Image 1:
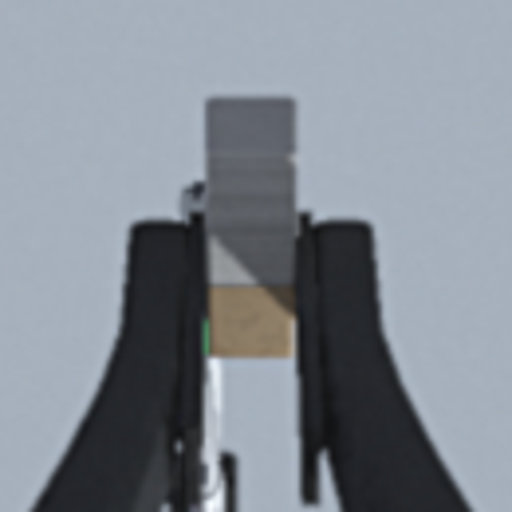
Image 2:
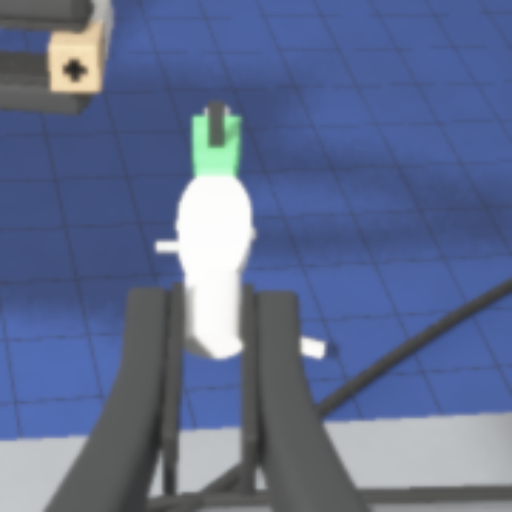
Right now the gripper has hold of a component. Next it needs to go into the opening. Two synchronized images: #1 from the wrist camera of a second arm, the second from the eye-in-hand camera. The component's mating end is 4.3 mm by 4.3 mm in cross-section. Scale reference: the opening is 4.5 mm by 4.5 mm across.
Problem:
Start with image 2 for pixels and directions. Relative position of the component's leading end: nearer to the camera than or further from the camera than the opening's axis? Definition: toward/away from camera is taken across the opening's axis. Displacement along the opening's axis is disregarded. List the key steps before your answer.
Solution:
Image 2: tip at (217, 109), opening at (74, 70)
Image 1: tip at (198, 190), opening at (251, 331)
Let g be the gap along the axis, d the offset away from image 2's camera, and s the offset to the right in image 2
s ≈ 25.8 mm
In image 2 it looks 0.9 mm out along the axis: 0.45 g + 0.89 d - 0.11 s = 0.9
In image 1 it looks -16.5 mm out along the axis: 0.7 g + 0.09 d - 0.71 s = -16.5
Solving: g = 2.2 mm, d = 3.1 mm
Final answer: further
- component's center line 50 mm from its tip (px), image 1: (205, 466)
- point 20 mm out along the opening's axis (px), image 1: (251, 454)
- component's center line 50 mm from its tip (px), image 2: (213, 270)
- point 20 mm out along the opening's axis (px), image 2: (62, 124)
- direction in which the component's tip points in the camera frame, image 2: [0.04, -0.62, 0.79]
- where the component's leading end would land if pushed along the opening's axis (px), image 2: (217, 104)
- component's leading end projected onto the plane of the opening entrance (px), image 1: (197, 175)
